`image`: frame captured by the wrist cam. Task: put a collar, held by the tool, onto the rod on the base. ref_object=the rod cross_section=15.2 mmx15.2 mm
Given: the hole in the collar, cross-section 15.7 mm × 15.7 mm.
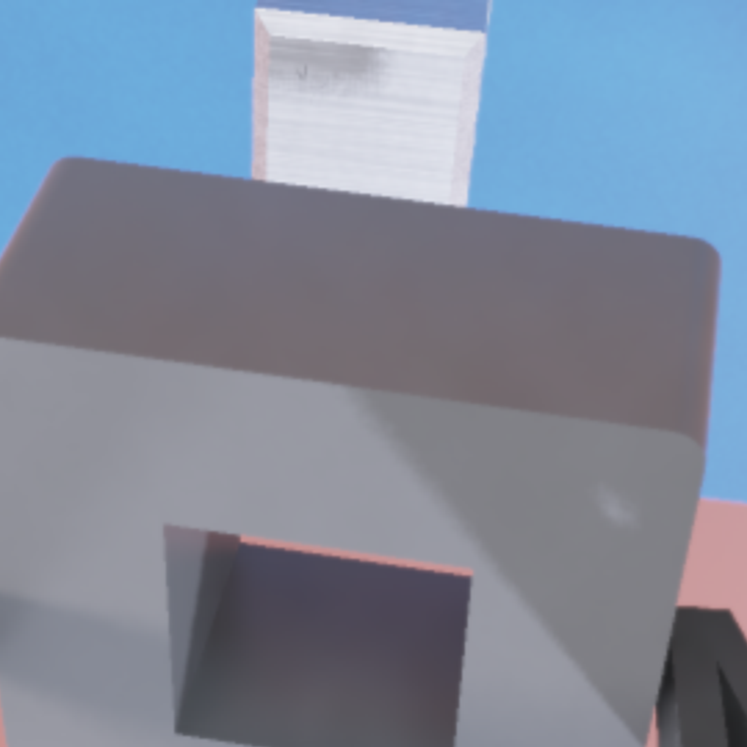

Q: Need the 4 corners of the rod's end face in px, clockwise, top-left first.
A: (269,34), (464,56), (446,225), (265,205)
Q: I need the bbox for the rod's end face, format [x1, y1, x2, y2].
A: [265, 34, 464, 225]
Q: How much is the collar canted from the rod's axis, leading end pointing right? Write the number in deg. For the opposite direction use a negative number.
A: 4
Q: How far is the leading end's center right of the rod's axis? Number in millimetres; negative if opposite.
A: 4
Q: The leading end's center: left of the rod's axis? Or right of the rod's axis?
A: right
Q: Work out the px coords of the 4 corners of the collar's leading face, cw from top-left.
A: (45,148), (728,237), (632,716), (92,633)
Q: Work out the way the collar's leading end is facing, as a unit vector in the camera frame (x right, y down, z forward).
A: [0.17, -0.71, 0.69]
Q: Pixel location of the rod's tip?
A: (361,133)
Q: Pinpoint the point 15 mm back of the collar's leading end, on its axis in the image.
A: (319,637)
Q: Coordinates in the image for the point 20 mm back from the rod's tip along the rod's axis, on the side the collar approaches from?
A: (326,303)
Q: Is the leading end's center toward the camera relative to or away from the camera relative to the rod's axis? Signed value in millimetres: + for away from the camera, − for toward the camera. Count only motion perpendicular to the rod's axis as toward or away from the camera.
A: 4
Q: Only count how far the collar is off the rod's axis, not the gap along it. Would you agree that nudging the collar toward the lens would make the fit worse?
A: No
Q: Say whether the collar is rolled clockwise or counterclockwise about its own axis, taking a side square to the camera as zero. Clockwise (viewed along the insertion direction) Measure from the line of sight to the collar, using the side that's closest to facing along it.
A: counterclockwise
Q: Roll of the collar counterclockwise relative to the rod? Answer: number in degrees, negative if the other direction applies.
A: 1
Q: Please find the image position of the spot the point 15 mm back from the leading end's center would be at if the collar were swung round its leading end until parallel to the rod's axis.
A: (340,640)
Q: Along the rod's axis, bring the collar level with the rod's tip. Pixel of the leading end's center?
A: (412,191)
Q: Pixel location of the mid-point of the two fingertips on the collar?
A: (328,616)
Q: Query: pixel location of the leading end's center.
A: (369,461)
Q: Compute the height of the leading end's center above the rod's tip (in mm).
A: 30 mm
